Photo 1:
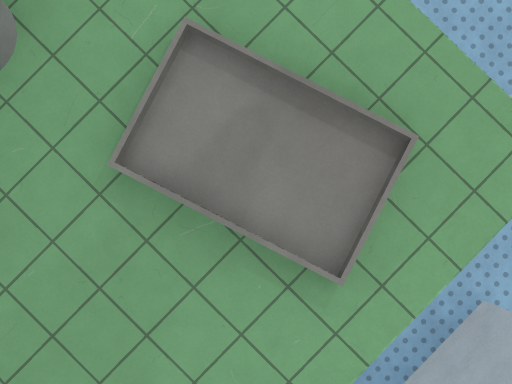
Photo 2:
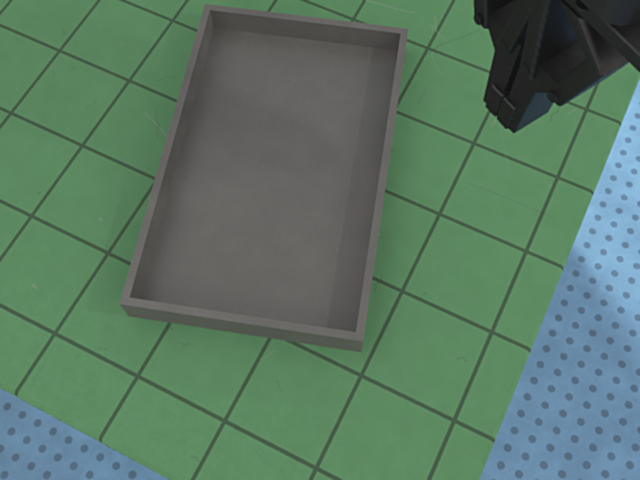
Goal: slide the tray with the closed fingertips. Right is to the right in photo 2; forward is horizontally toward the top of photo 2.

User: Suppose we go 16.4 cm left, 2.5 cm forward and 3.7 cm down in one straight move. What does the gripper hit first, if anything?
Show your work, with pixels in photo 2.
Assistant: Path of the gripper's tip: (515, 105) to (153, 107)
Height above the table: 9.5 cm to 5.8 cm
Nothing is in the way.
Answer: Nothing
